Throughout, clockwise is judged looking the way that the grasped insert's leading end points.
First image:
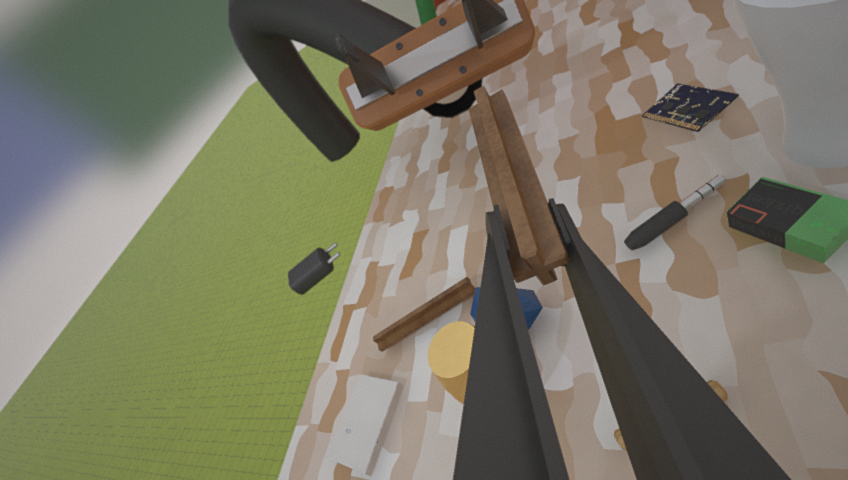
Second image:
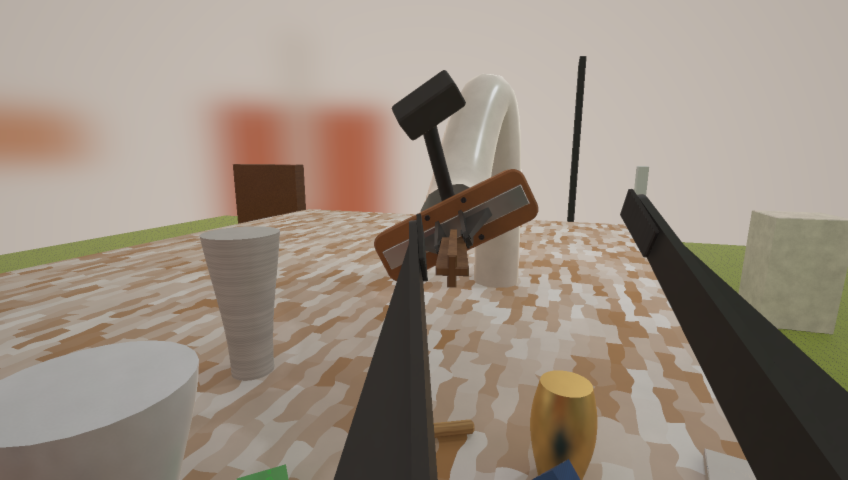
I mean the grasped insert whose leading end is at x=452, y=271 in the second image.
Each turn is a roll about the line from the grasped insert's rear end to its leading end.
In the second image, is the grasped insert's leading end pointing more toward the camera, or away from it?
toward
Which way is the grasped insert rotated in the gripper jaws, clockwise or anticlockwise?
anticlockwise
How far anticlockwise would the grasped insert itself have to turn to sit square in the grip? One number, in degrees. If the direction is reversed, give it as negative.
-27
